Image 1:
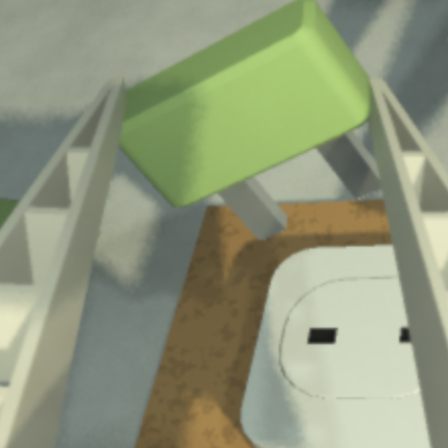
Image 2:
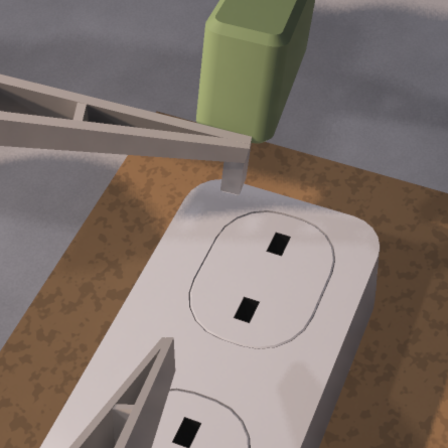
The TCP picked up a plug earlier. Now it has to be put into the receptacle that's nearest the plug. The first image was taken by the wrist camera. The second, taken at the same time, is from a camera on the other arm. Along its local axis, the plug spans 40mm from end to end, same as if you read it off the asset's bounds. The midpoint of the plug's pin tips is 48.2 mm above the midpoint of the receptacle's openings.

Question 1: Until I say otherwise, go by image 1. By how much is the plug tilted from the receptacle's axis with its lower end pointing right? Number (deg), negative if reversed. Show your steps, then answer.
Lower end at [321, 209]
30 mm back along its center line: [235, 102]
If it were straight, that would be at [281, 101]
The difference has a component of 44.3 px left
At about 5.64 px/mm, that's 44.3 / 5.64 = 7.9 mm
Its rear end leans asin(7.9 / 30) = 15° that way, so its lower end points right
Answer: 15
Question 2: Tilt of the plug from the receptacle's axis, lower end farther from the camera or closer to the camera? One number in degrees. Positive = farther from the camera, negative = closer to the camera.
-12
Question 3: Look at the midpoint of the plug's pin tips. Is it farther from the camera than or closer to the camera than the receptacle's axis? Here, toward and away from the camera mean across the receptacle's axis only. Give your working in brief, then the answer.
Image 1: lower end at [321, 209], receptacle at [367, 335]
Image 2: lower end at [244, 158], receptacle at [263, 276]
Let g be the gap along the axis, d the offset away from image 1's camera, and s the offset to the right in image 1
s ≈ 0.2 mm
In image 1 it looks 26.3 mm out along the axis: 0.56 g + 0.83 d = 26.3
In image 2 it looks -0.9 mm across the axis (right is positive): 1.0 d - 0.08 s = -0.9
Solving: g = 48.3 mm, d = -0.9 mm
Answer: closer
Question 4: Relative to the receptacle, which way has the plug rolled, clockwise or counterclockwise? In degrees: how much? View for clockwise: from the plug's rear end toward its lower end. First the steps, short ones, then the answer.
Across its lower end, its midline runs from [261, 235] to [385, 181]
Matched to the receptacle, that would run from [263, 226] to [384, 190]
So it's rolled about 10° counterclockwise
Answer: counterclockwise, 10°
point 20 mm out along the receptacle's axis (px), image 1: [350, 287]
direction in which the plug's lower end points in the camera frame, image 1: [0.55, 0.75, 0.36]
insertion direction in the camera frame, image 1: [0.28, 0.78, 0.55]
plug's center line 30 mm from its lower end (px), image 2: [263, 31]
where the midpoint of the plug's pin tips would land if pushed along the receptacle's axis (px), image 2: [259, 276]
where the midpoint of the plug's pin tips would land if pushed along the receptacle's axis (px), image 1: [369, 338]
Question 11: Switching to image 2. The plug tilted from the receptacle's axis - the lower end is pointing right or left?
left
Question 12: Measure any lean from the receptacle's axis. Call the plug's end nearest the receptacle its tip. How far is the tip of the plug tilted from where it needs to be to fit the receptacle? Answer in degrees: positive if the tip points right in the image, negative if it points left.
-13°
